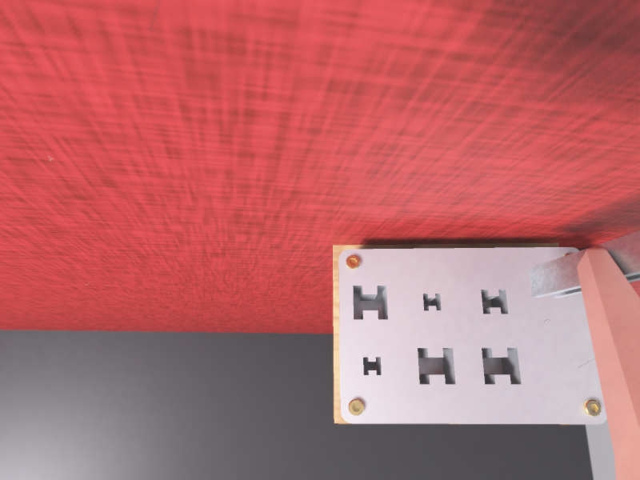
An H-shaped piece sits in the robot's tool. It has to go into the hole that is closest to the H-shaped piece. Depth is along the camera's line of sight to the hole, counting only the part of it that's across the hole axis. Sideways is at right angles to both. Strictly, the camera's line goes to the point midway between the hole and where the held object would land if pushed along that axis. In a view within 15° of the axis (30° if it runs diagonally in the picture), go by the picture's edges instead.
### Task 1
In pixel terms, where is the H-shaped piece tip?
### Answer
x=543, y=283
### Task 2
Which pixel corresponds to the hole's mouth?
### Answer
x=494, y=301
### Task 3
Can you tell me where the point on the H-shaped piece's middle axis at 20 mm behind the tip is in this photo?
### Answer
x=592, y=269
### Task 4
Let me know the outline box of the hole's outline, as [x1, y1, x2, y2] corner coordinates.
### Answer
[481, 289, 507, 314]
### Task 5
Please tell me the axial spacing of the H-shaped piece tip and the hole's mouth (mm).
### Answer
32.2
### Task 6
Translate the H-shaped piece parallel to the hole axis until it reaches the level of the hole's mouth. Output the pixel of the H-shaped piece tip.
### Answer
x=506, y=297
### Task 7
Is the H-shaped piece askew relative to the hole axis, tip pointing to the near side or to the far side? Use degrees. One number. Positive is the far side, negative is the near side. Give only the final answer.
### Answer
-13
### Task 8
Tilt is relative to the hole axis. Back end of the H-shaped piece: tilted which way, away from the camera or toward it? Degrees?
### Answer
Away from the camera, 13°
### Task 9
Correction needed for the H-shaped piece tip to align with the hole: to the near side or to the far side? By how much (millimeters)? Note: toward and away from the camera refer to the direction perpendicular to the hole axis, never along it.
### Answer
4.8 mm to the near side
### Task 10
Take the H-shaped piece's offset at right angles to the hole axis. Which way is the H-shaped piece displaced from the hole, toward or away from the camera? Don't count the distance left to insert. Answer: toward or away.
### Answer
away
